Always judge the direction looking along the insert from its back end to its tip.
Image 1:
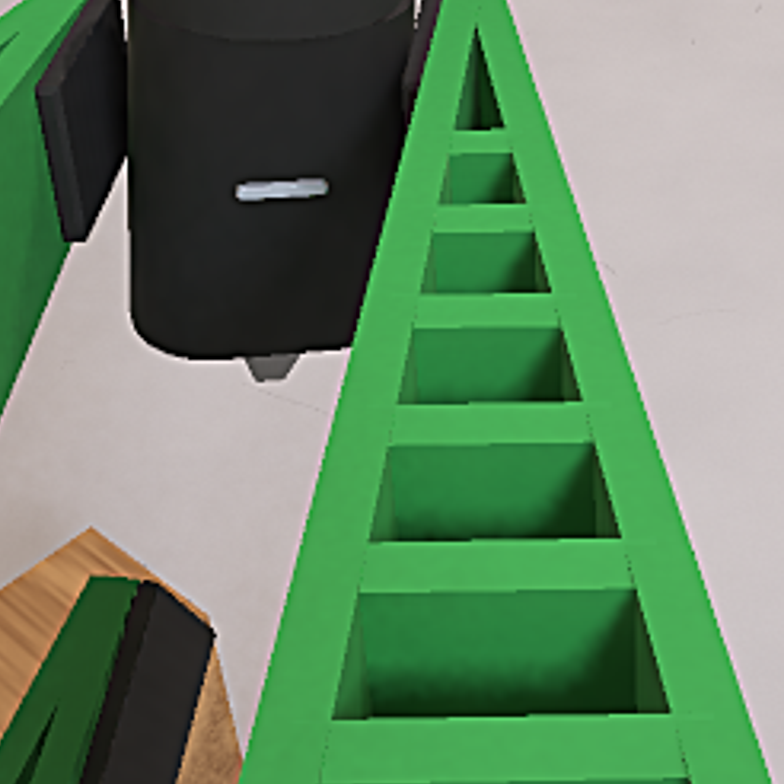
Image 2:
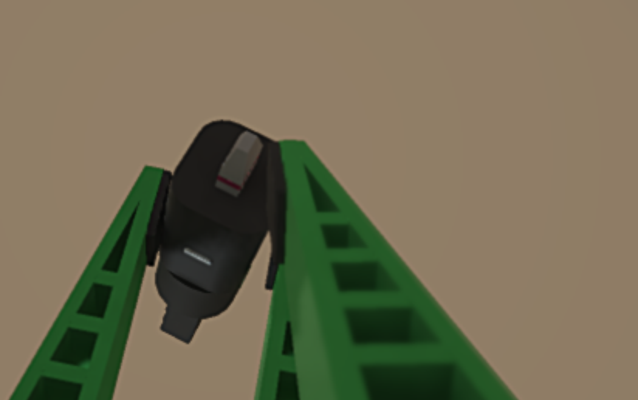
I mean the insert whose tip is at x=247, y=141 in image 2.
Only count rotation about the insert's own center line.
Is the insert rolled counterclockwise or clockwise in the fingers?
Counterclockwise

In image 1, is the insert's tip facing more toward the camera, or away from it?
Away
